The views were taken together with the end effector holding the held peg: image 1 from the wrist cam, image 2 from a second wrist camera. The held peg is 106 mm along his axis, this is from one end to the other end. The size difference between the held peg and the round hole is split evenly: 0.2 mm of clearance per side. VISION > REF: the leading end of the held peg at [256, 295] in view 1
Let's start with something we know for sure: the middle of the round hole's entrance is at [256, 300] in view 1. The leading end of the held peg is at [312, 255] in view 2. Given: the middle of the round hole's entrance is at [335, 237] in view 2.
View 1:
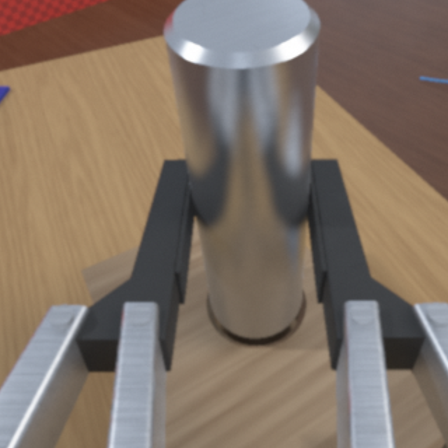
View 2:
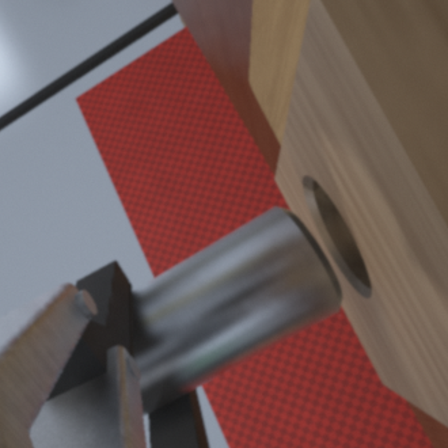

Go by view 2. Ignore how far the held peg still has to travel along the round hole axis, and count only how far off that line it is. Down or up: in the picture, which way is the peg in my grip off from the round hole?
down
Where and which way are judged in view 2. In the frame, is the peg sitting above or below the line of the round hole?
Below
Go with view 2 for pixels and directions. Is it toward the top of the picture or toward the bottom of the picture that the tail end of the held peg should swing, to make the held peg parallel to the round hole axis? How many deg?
4° up
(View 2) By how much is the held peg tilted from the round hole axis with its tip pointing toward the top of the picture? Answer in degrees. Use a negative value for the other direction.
+4
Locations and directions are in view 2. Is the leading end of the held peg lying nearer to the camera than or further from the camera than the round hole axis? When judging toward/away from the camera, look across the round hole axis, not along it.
nearer
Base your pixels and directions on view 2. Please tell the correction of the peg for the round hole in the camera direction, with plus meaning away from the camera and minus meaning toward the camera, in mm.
+2.4 mm
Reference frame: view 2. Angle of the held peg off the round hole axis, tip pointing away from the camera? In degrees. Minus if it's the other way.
+3
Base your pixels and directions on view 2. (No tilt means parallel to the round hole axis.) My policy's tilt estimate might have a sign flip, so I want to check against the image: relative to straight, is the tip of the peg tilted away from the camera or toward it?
The tip is tilted away from the camera.
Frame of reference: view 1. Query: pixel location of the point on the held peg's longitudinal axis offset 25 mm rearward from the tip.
[253, 253]
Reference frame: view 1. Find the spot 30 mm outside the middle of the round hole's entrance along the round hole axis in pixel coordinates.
[257, 245]
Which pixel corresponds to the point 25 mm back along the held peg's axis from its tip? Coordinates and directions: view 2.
[225, 304]
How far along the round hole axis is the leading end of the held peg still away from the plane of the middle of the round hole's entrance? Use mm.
7.2 mm
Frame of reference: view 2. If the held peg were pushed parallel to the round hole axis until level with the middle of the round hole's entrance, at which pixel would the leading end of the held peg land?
[339, 241]
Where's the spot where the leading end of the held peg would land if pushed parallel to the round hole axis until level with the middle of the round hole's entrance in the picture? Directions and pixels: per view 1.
[256, 307]
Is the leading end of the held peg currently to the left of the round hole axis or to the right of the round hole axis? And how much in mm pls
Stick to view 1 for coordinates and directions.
0.1 mm left
